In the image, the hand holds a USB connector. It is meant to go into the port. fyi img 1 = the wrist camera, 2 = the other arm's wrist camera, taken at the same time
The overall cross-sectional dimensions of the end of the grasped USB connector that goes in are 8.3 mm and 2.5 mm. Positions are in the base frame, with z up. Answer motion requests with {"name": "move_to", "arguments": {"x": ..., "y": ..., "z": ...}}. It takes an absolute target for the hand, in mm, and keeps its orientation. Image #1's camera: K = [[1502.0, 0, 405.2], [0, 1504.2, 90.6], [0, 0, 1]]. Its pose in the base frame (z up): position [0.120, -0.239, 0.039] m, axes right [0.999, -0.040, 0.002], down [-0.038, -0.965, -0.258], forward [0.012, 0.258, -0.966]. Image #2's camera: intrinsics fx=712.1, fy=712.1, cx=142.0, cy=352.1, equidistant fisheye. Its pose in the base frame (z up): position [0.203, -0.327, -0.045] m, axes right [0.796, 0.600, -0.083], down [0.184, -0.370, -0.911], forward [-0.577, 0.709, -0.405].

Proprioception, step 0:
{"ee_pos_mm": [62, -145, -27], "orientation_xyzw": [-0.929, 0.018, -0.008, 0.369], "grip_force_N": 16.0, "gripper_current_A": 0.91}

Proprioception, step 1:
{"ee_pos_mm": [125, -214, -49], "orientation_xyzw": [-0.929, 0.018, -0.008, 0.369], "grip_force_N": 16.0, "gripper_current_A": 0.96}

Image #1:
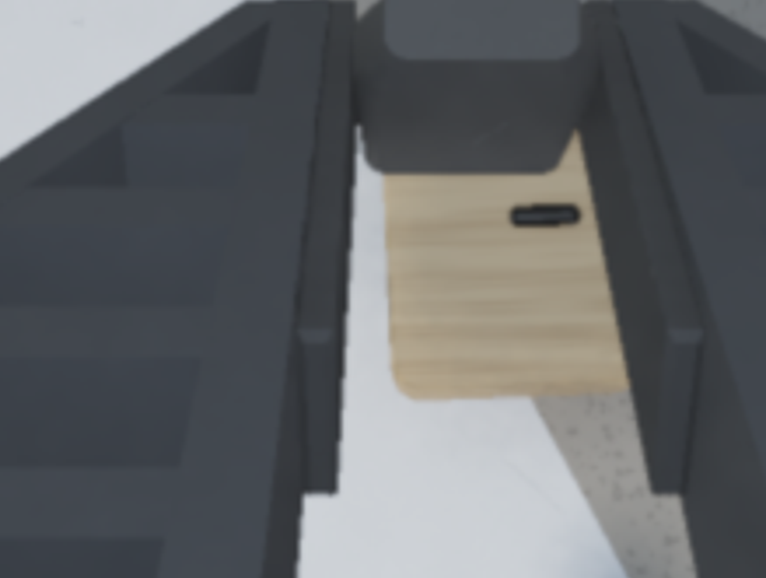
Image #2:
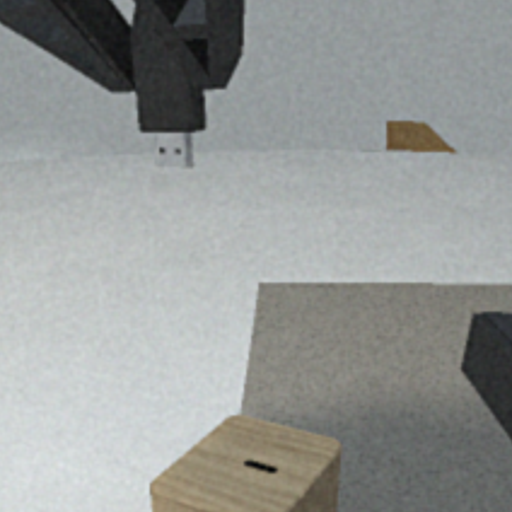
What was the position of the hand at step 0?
[62, -145, -27]

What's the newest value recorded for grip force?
16.0 N

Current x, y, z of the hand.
[125, -214, -49]

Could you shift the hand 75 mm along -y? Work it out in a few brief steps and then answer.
Now at [125, -214, -49]
Move by [0, -75, 0]
x: 125 + 0 = 125
y: -214 - 75 = -289
z: -49 + 0 = -49
=> {"name": "move_to", "arguments": {"x": 125, "y": -289, "z": -49}}
